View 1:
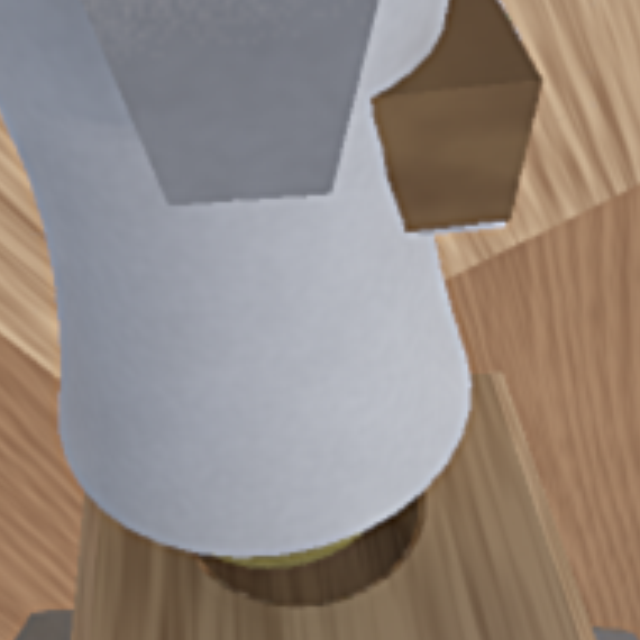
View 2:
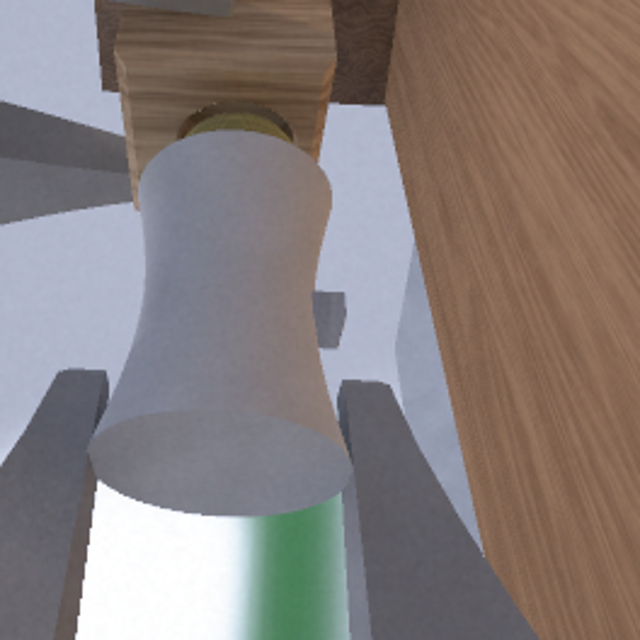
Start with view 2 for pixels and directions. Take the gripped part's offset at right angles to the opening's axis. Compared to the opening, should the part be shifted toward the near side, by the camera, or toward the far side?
Toward the far side, 2 mm.

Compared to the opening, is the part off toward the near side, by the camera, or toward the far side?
Toward the near side, 2 mm.

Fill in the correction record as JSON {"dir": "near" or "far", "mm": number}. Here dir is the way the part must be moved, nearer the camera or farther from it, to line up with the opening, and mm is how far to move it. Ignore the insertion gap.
{"dir": "far", "mm": 2}

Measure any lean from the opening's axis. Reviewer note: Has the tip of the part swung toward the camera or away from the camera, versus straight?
The tip has swung 3° away from the camera.

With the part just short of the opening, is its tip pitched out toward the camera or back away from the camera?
Back away from the camera
